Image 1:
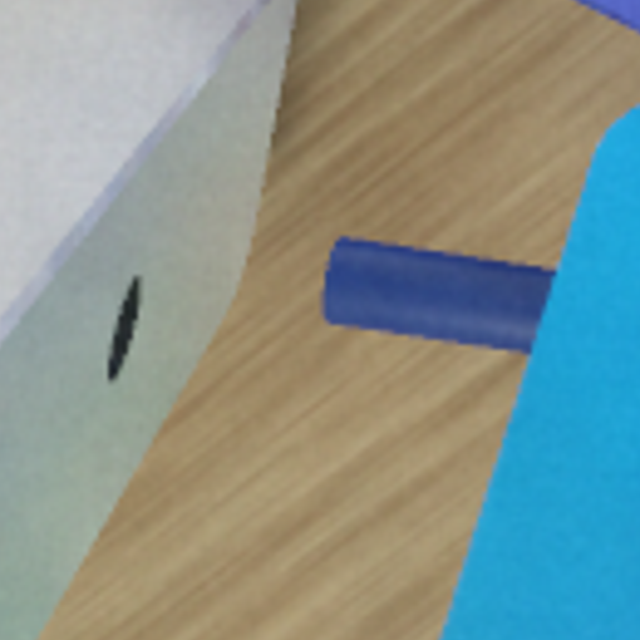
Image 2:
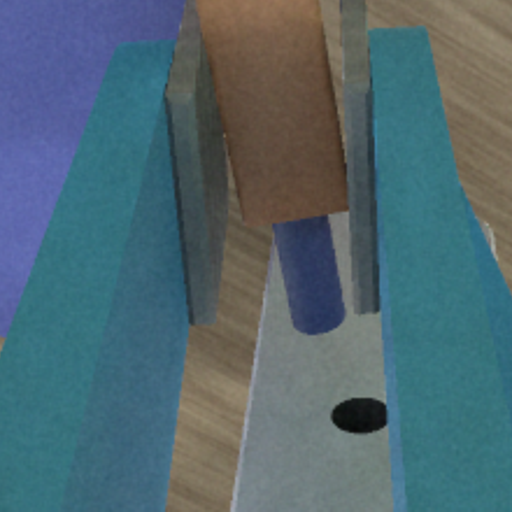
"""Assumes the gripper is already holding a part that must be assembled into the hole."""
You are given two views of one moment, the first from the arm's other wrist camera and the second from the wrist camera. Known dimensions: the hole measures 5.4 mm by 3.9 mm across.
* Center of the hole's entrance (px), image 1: (125, 329)
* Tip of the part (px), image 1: (332, 279)
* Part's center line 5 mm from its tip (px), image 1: (433, 295)
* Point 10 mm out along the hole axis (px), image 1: (334, 368)
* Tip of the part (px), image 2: (319, 320)
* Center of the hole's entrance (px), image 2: (361, 415)
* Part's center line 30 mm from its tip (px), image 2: (266, 39)
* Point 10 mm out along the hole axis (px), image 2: (357, 327)
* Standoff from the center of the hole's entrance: 8.8 mm
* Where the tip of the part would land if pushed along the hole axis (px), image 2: (323, 396)
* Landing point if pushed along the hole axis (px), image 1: (151, 244)

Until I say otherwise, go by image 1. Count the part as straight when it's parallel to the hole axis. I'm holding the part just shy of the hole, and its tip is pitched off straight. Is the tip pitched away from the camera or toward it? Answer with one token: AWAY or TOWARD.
AWAY

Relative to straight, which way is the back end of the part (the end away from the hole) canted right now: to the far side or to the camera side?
Camera side

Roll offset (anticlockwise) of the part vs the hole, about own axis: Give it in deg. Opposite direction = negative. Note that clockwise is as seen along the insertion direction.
7

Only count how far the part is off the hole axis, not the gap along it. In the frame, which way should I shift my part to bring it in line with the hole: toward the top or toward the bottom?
bottom

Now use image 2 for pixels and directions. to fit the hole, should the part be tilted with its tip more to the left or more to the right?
left
